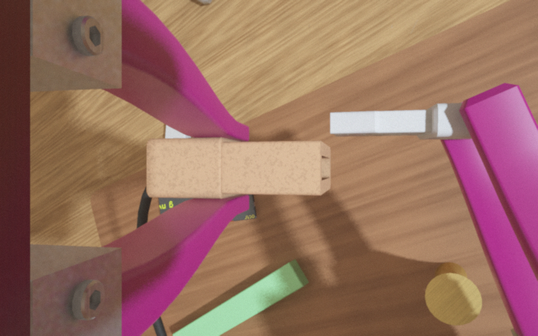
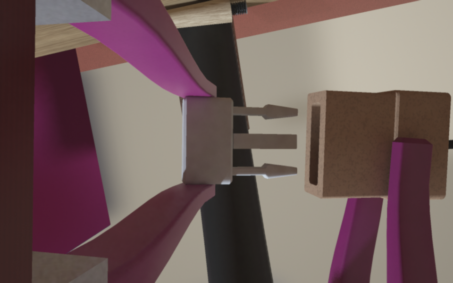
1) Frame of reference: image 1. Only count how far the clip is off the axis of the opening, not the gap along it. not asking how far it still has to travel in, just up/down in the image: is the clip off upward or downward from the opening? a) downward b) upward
b
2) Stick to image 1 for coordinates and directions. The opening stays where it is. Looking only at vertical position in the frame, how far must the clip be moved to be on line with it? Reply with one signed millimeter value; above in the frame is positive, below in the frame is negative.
-14.4 mm
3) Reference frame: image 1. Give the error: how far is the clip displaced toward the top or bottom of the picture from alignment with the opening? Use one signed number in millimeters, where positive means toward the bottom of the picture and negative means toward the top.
-14.4 mm
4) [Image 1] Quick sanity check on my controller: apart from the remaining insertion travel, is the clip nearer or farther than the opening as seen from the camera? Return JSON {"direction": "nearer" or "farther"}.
{"direction": "farther"}
